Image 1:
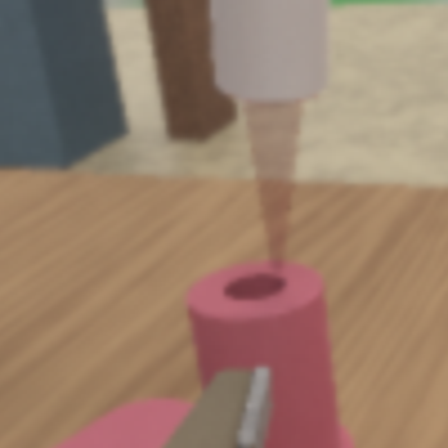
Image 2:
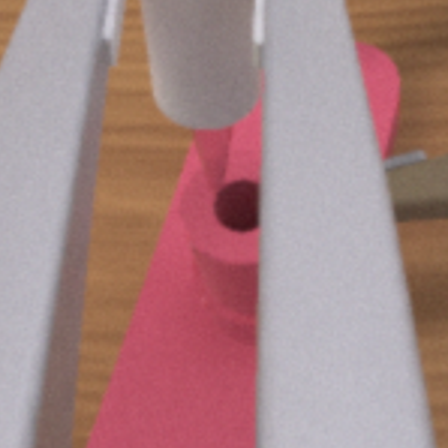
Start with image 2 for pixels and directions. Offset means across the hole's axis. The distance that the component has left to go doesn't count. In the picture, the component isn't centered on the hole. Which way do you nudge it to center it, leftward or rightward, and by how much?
Rightward, 3.6 mm

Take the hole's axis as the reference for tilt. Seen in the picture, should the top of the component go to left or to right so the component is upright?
left

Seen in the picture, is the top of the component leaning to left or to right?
right

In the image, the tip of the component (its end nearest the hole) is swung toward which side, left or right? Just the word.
left

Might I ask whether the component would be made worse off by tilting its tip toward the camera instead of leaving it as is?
Yes

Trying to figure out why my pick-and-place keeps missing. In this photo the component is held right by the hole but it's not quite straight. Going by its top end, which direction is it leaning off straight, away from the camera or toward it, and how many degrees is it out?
Away from the camera, 6.6°

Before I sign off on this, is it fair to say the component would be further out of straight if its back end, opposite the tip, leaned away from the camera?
Yes

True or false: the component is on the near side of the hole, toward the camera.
False

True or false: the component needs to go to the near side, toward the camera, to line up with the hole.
True
